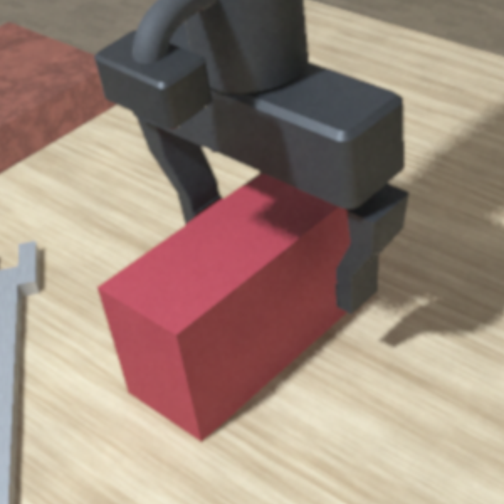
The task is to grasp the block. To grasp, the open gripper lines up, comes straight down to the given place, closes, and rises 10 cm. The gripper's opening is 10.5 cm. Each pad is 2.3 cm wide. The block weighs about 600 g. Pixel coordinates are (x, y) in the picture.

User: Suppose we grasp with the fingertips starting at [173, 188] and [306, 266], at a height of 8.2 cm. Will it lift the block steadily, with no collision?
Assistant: No.
